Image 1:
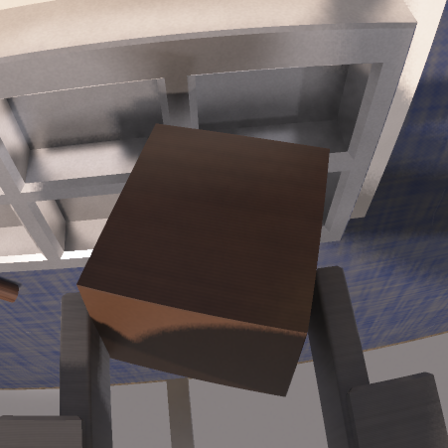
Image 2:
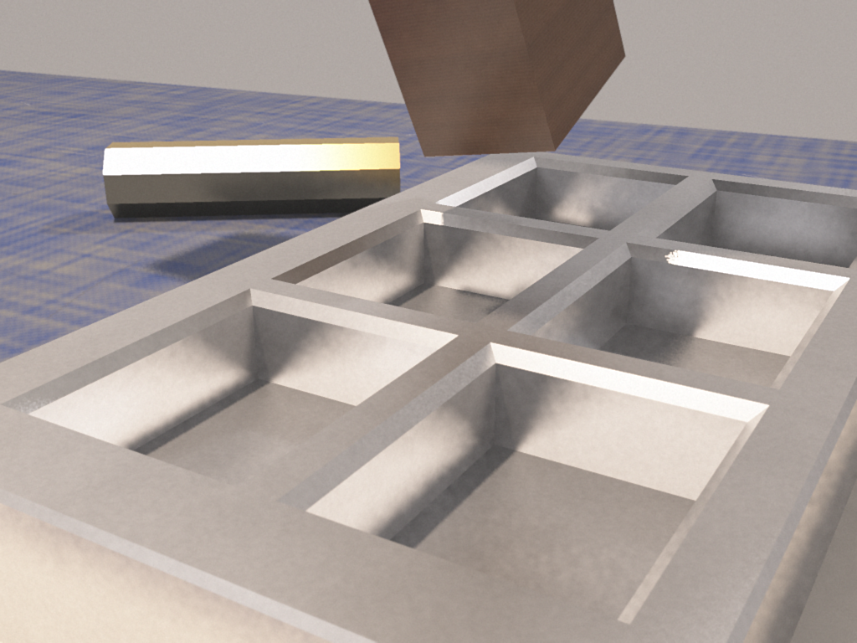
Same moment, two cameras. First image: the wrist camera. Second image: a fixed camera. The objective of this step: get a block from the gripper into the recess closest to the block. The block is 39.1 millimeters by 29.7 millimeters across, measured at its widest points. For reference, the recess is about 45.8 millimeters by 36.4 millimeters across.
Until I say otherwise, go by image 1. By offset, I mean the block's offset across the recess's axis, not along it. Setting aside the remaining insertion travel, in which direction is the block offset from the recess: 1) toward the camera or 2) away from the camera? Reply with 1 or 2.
1

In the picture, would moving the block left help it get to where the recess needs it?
No

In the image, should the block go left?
No

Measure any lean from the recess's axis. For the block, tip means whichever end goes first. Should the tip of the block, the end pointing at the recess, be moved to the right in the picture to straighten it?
No

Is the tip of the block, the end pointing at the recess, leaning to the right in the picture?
Yes

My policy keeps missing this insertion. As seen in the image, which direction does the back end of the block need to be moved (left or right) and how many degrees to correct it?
Right, 17 degrees

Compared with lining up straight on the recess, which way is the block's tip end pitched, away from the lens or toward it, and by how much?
Away from the lens, 13°

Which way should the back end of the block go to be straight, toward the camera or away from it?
Away from the camera, by 13°.

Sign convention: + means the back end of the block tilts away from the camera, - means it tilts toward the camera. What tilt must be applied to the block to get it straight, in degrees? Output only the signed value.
+13
